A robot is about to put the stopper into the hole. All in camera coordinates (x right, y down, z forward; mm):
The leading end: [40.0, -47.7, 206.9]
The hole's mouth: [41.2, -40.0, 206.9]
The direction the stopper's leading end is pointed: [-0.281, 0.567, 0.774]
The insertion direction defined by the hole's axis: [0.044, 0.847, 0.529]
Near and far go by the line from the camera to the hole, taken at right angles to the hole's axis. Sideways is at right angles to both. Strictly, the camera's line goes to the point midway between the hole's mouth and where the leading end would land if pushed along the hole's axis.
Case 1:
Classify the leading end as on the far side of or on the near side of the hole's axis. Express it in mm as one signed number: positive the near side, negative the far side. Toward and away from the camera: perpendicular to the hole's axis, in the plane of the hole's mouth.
-3.8
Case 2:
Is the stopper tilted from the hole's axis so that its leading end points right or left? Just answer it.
Left
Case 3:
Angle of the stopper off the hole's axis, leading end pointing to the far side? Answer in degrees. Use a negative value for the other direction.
18
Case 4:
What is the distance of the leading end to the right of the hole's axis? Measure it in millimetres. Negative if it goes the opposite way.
-1.7
